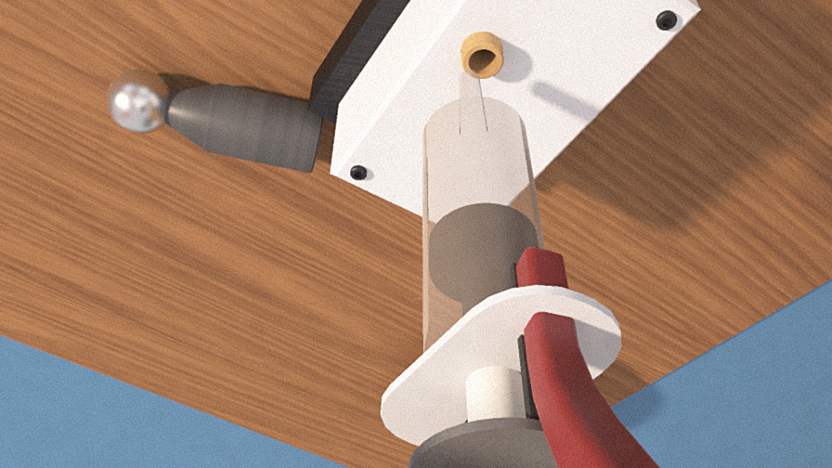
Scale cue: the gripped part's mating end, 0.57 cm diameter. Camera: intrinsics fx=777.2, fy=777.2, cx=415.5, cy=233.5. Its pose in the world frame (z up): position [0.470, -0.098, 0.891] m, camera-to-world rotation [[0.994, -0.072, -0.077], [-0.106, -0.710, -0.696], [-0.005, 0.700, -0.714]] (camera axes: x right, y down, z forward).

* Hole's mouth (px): (482, 62)
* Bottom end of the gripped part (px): (469, 78)
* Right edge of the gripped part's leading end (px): (479, 77)
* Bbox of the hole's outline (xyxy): [468, 49, 497, 74]
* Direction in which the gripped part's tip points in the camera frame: [0.00, -0.70, 0.71]
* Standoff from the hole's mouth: 5.9 mm
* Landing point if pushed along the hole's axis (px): (468, 63)

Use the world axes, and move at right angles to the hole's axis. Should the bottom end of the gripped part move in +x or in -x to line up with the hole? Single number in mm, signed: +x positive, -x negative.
3.3

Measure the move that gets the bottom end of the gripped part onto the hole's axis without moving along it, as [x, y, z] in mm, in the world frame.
[3.3, 0.1, 0.0]

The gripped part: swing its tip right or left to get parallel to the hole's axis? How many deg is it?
0 degrees

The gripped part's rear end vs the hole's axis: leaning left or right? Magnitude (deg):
0 degrees

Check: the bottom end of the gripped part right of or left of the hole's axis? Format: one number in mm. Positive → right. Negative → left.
-3.3

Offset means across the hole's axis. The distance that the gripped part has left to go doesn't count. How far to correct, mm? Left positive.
-3.3 mm

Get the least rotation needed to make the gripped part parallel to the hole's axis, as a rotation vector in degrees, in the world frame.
[0, 0, 0]

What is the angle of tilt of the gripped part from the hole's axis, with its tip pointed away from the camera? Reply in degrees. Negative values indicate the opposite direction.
0

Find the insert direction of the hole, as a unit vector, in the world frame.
[0.00, 0.00, -1.00]

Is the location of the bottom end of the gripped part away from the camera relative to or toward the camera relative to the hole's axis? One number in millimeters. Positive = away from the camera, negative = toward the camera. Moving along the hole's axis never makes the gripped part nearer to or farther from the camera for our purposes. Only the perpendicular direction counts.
0.0
